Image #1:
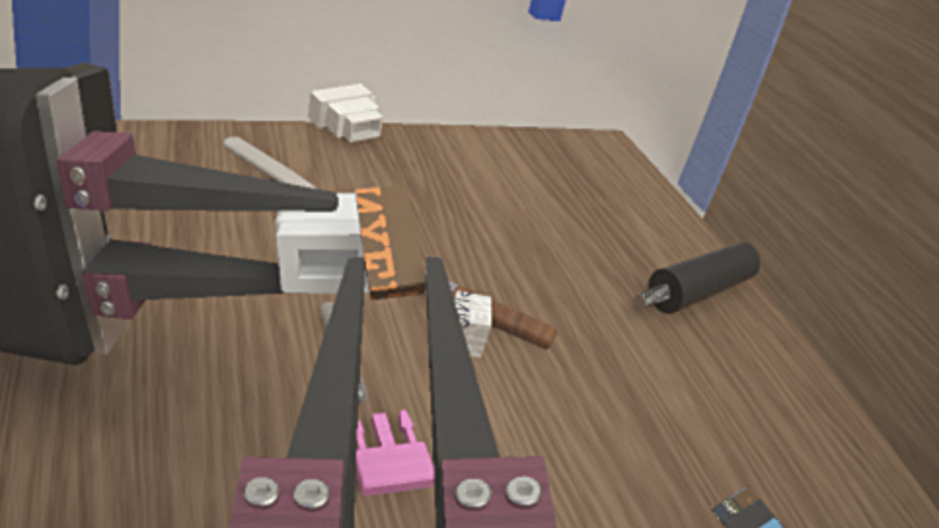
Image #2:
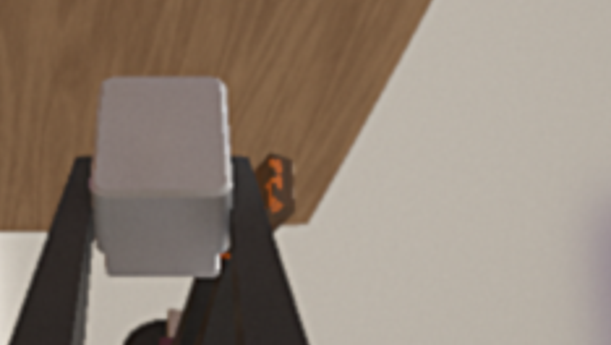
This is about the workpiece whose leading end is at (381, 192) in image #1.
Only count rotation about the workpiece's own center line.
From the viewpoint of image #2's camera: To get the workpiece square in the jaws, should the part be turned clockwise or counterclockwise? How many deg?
2 deg clockwise
